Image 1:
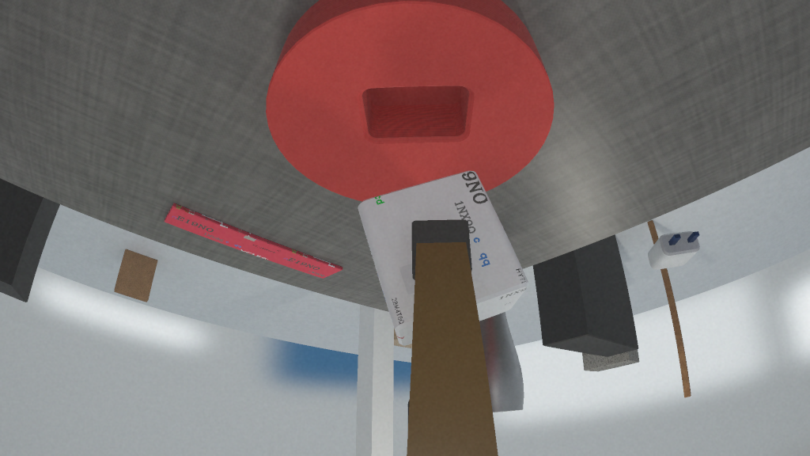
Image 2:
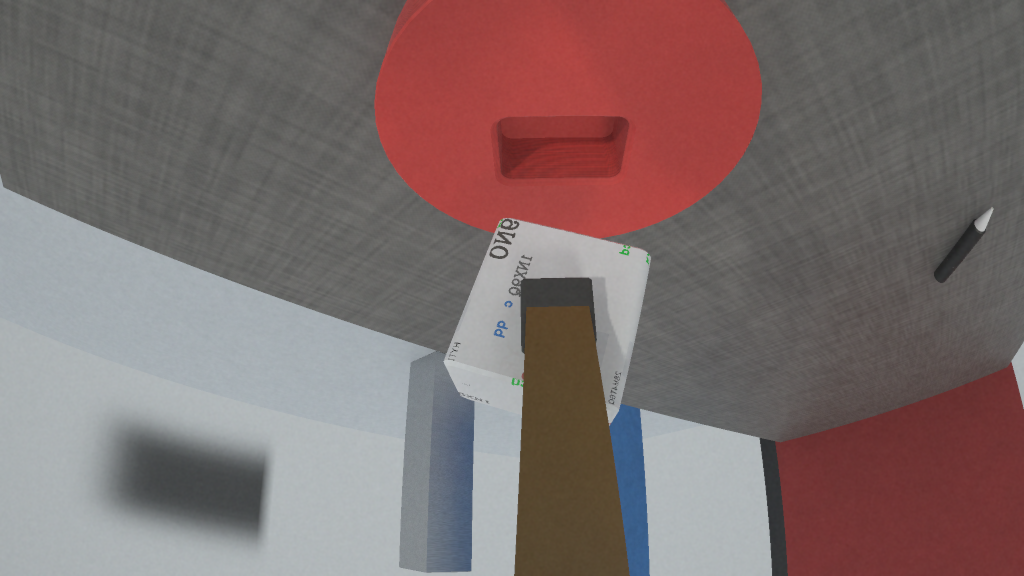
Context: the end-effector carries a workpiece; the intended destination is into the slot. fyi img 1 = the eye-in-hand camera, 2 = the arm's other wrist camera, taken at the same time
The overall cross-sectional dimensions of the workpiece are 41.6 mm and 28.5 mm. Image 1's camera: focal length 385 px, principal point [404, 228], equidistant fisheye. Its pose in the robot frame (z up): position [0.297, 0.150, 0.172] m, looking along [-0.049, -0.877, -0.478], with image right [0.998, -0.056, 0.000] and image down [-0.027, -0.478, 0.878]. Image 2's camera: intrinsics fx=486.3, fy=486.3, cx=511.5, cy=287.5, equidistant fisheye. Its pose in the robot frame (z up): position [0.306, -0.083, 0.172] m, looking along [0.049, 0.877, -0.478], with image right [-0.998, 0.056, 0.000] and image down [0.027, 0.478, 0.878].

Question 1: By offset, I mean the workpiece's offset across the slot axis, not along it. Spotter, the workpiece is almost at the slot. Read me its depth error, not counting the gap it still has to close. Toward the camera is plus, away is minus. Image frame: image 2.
+1.2 mm
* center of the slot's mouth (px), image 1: [416, 116]
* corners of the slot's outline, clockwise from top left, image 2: [495, 121], [631, 120], [619, 181], [501, 183]
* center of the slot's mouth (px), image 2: [562, 153]
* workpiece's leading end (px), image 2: [572, 260]
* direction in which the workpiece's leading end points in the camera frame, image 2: [0.30, -0.84, 0.46]

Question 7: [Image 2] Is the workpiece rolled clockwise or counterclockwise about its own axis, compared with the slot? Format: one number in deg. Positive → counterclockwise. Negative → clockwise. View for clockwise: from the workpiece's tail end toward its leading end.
0
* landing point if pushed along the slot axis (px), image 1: [416, 118]
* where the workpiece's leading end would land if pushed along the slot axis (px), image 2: [563, 150]
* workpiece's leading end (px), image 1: [418, 205]
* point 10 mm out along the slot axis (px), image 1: [416, 133]
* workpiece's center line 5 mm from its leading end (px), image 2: [568, 274]
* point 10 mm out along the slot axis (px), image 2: [564, 175]

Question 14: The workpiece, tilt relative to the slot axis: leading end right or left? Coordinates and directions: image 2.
right

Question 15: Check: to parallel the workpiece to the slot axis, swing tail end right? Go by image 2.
yes
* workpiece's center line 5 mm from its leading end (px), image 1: [422, 217]
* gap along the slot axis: 43.2 mm
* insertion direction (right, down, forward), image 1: [0.00, -0.88, 0.48]
